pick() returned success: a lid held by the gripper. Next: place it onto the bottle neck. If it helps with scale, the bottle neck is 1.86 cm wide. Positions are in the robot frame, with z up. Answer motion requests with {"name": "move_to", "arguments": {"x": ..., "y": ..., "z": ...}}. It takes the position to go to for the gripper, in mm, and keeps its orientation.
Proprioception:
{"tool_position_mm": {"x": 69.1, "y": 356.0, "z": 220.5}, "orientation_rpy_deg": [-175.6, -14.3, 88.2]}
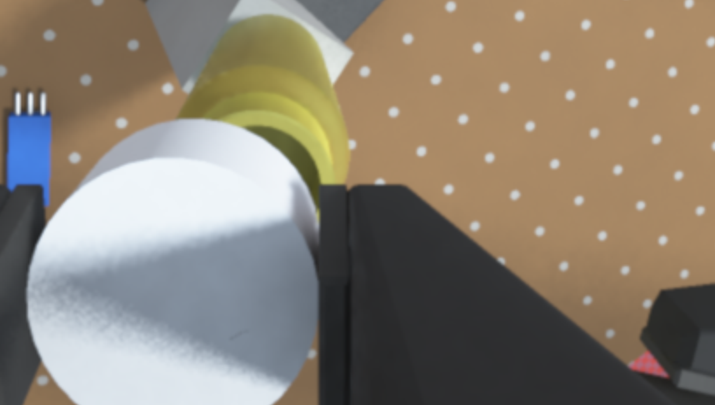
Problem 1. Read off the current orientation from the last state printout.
[-175.6, -14.3, 88.2]

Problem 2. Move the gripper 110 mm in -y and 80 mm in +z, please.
{"name": "move_to", "arguments": {"x": 69.1, "y": 246.0, "z": 300.5}}
